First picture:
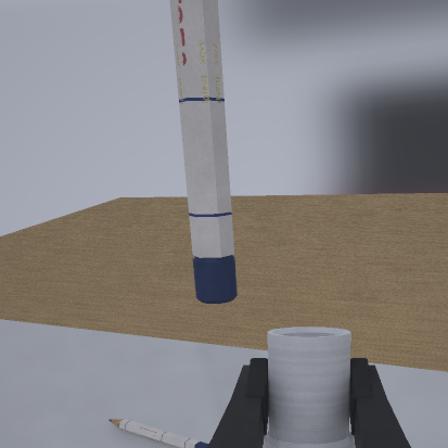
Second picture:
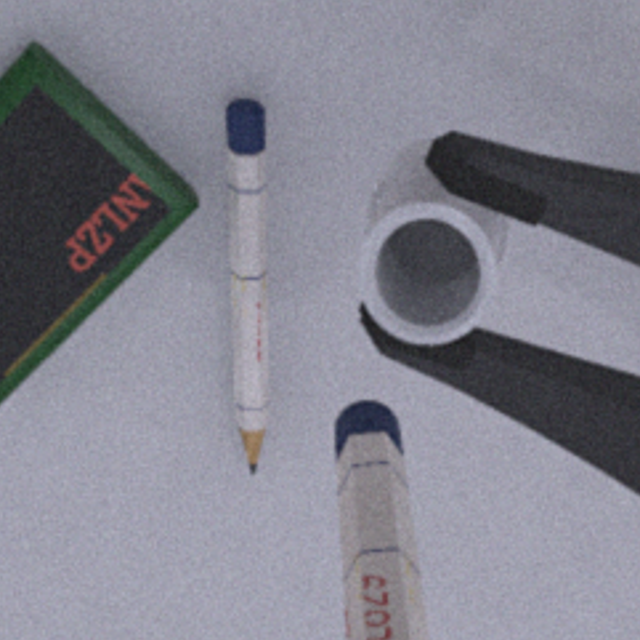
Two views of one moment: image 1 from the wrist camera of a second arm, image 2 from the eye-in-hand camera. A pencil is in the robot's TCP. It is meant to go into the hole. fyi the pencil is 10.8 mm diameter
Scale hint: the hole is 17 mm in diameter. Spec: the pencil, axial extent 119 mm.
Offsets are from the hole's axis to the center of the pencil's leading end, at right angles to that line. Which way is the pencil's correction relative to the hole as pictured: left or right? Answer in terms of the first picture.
Right
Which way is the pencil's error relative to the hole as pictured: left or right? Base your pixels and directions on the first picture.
Left
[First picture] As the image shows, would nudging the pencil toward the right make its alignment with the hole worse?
No
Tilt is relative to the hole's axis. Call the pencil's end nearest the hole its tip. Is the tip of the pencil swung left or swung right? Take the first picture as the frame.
It's swung right.
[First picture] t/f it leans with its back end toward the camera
true
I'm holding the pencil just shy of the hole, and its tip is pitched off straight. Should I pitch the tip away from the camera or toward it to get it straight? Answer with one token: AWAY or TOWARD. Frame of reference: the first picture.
TOWARD
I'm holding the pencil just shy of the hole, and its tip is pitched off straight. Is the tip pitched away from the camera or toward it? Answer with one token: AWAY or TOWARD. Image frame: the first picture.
AWAY
